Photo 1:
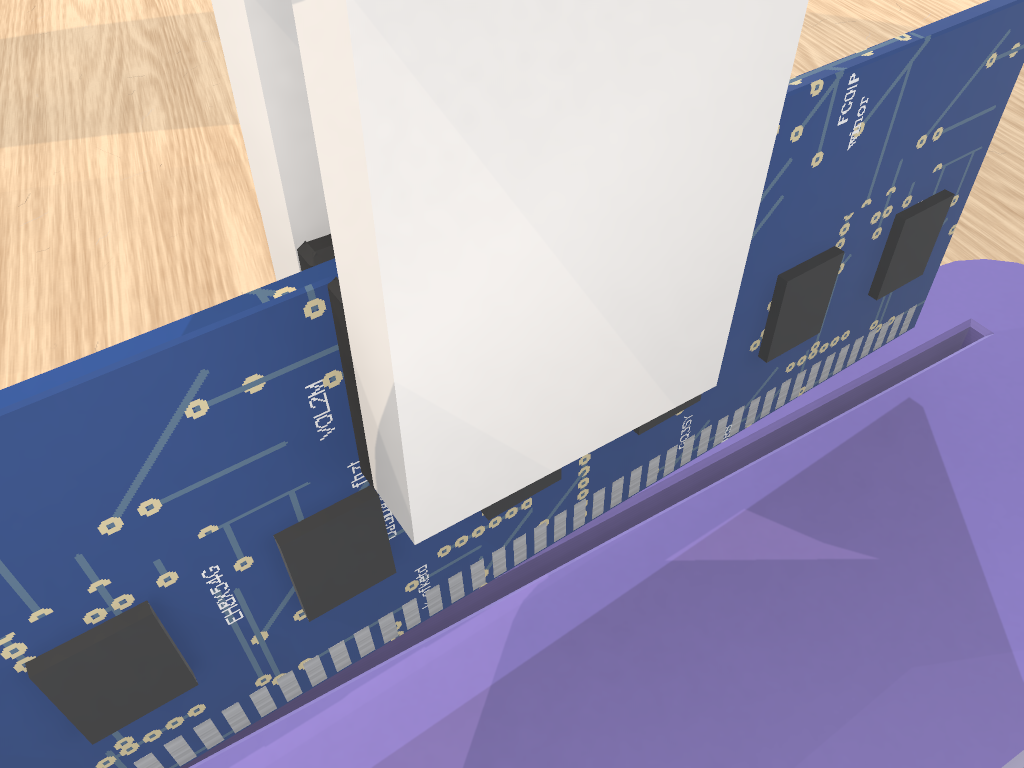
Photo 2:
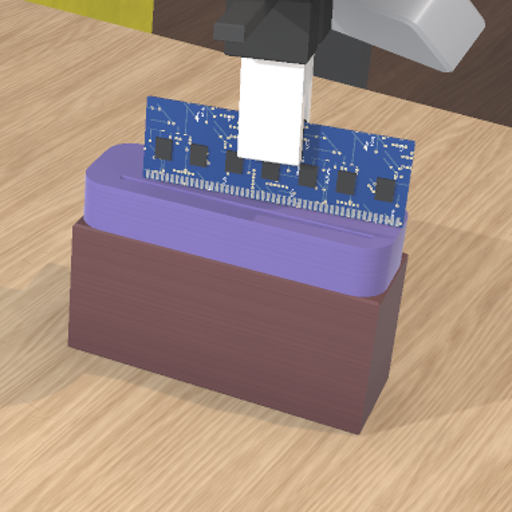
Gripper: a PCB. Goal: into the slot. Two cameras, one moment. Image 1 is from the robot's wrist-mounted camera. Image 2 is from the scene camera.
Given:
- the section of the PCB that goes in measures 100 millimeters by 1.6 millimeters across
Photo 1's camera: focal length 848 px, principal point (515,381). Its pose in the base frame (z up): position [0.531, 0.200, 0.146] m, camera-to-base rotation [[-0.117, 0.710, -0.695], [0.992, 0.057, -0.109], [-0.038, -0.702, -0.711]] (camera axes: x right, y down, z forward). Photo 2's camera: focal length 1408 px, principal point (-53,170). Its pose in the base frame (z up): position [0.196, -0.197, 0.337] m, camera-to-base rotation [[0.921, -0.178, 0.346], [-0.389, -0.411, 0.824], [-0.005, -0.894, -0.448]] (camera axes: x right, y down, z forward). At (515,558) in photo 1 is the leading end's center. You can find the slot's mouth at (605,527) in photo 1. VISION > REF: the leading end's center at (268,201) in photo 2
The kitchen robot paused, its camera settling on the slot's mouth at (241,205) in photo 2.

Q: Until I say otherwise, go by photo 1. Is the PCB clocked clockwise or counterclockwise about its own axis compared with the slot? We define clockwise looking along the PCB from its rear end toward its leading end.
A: counterclockwise
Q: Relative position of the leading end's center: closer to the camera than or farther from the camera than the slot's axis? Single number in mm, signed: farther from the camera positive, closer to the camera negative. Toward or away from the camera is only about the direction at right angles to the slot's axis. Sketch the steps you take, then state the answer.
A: Photo 1: leading end at (515,558), slot at (605,527)
Photo 2: leading end at (268,201), slot at (241,205)
Let g be the gap along the axis, d the offset away from photo 1's camera, and s the offset to the right in photo 1
s ≈ -7.8 mm
In photo 1 it looks -3.1 mm out along the axis: 0.57 g + 0.82 d + 0.07 s = -3.1
In photo 2 it looks 2.8 mm out along the axis: 0.89 g - 0.3 d + 0.35 s = 2.8
Solving: g = 4.2 mm, d = -6.0 mm
Final answer: -6.0
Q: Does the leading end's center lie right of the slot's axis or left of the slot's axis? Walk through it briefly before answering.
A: Leading end at (515,558), slot at (605,527)
Gap along the axis ≈ 4.2 mm
Pushed straight in, it lands at (516,584)
Its miss has a component of 88.2 px left
Scale that way ≈ 11.28 px/mm
Offset = 88.2 / 11.28 = 7.8 mm
Final answer: left
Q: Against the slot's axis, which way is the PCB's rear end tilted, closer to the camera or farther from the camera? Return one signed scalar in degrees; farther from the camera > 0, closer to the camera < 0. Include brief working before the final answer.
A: If it were straight, the PCB would be seen about 33° from end-on
It's seen about 33° from end-on
Its rear end leans 33 - 33 = 0°
Final answer: 0
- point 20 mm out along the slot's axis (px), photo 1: (615,371)
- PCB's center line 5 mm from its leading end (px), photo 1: (513,522)
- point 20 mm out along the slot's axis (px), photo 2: (246,159)
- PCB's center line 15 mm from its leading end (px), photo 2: (271,165)
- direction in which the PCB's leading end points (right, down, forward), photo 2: [0.01, 0.90, 0.44]
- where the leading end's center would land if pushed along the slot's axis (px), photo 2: (267,210)
